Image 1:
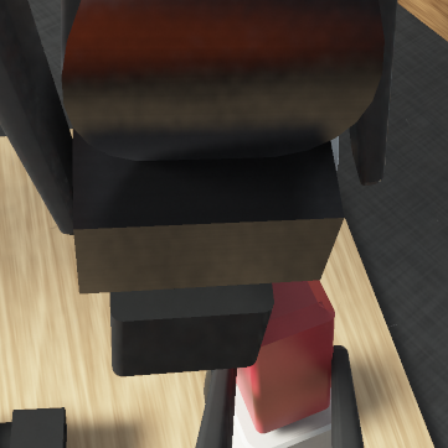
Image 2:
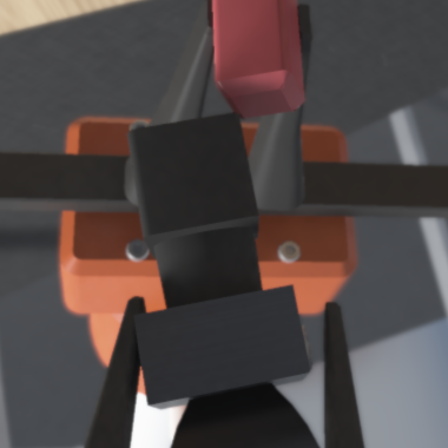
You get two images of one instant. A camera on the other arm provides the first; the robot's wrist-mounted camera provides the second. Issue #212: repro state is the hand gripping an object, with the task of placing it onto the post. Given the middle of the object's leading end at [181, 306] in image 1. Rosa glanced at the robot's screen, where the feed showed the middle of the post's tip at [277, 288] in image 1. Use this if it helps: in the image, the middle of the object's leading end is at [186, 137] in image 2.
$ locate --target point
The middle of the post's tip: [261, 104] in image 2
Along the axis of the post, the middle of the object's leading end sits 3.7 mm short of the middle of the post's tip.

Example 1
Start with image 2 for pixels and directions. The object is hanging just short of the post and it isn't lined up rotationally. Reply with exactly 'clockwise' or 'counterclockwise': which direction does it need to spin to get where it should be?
counterclockwise
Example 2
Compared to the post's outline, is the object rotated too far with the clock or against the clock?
with
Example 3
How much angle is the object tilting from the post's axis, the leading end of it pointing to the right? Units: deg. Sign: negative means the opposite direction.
-8
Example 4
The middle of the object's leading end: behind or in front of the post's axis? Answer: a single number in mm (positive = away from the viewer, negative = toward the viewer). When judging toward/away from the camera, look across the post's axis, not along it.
+3.3
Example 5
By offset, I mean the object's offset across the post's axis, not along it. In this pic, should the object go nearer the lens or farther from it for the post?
Nearer
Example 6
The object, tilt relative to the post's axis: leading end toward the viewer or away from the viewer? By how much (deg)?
Toward, 7°
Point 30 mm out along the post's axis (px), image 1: [271, 137]
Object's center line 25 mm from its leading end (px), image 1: [193, 203]
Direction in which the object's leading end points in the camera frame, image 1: [-0.17, 0.54, 0.83]
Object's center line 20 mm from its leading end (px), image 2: [208, 262]
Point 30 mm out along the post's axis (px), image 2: [272, 291]
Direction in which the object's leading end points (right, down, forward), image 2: [-0.20, -0.94, 0.28]
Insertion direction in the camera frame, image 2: [-0.07, -0.91, 0.41]
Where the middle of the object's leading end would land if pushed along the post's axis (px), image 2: [186, 116]
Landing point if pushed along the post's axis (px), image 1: [184, 321]
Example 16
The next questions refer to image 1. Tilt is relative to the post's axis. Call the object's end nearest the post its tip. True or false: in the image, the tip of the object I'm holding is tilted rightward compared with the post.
False
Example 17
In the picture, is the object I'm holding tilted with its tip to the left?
Yes
